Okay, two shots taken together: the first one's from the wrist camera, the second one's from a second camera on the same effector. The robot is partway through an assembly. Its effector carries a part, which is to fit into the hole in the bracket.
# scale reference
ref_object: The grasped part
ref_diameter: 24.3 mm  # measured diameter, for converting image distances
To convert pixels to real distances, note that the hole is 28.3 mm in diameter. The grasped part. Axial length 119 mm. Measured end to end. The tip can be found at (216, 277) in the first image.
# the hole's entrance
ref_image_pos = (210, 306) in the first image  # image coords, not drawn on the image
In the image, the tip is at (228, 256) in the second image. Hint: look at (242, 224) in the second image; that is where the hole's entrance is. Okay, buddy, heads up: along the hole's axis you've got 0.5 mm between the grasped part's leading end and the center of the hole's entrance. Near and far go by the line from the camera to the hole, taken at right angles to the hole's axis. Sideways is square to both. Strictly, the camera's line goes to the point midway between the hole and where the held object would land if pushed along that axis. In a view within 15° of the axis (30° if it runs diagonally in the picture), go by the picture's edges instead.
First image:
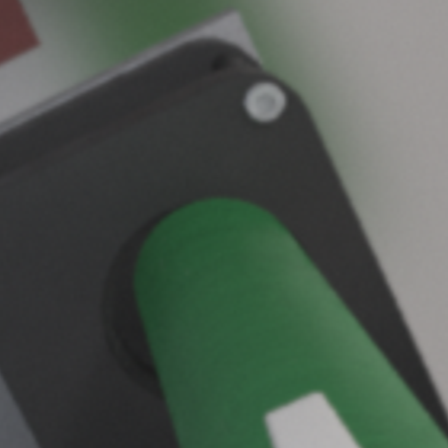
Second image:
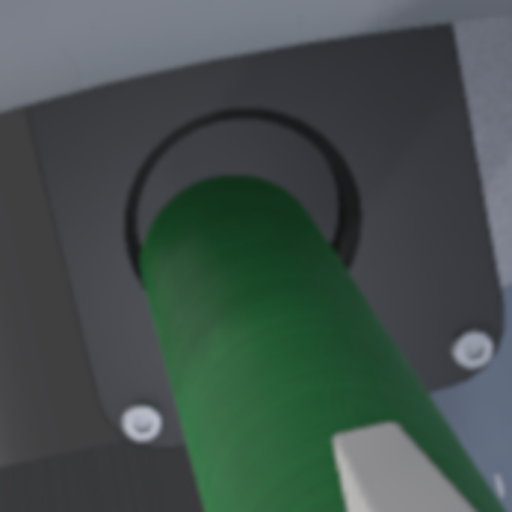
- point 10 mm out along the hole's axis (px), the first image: (221, 327)
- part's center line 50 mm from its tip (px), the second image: (290, 393)
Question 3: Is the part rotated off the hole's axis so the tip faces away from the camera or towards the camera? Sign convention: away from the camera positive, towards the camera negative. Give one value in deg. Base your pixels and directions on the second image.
-2
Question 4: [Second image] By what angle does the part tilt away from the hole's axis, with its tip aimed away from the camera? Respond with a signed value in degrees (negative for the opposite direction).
-2
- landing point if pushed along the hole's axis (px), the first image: (216, 276)
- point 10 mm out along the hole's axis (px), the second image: (251, 243)
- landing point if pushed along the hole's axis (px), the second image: (228, 255)
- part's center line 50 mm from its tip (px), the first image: (273, 389)
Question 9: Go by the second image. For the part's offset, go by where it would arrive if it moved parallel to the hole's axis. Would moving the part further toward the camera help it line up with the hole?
Yes
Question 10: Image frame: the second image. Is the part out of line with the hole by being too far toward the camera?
No
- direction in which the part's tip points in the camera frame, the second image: [0.02, -0.29, 0.96]
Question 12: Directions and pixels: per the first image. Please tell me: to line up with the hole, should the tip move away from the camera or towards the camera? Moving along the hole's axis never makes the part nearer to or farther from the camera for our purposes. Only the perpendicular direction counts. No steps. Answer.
away
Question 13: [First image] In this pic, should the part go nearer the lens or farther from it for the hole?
Farther
